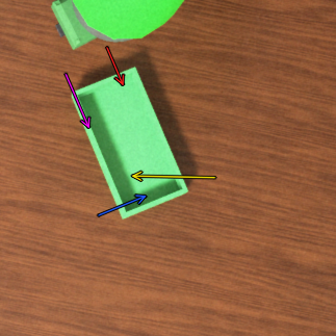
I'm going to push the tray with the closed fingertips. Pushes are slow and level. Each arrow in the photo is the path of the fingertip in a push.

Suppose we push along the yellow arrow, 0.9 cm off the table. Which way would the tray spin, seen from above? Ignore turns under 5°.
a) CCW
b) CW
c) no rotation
b
